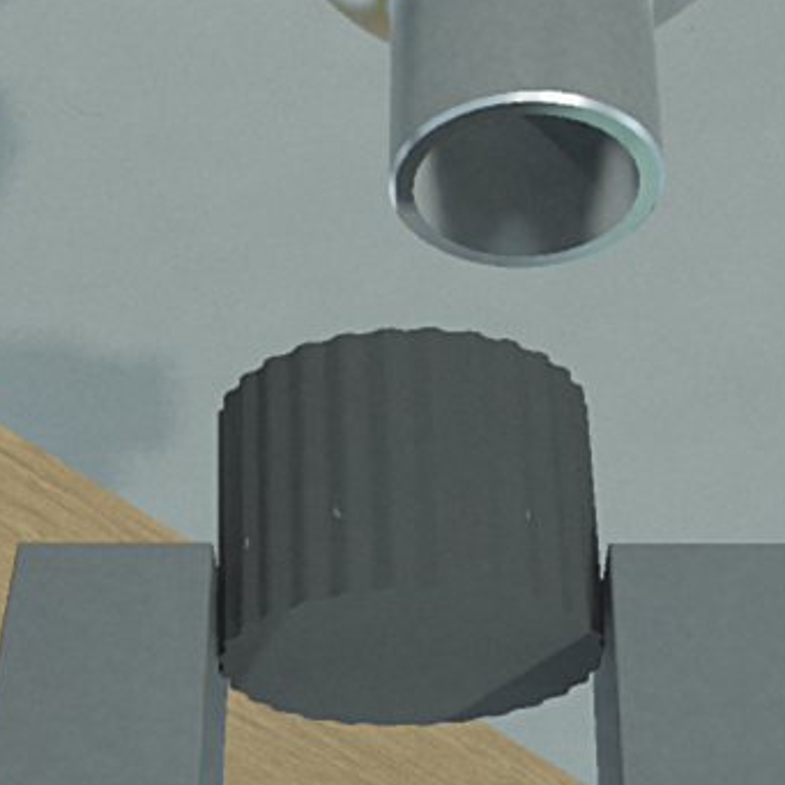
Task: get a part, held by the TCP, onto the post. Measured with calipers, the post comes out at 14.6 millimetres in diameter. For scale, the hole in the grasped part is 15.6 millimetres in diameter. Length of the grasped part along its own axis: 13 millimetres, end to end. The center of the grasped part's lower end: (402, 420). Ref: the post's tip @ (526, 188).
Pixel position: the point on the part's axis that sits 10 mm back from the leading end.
(409, 597)
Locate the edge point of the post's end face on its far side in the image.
(524, 270)
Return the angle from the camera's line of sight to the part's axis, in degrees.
62
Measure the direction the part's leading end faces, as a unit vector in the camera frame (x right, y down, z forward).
[-0.02, -0.91, 0.41]
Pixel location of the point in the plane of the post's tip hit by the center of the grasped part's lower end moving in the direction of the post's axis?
(402, 234)
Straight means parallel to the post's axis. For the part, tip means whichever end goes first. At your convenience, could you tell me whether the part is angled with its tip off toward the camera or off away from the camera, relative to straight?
Toward
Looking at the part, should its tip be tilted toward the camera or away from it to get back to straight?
away
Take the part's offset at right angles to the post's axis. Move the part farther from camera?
No
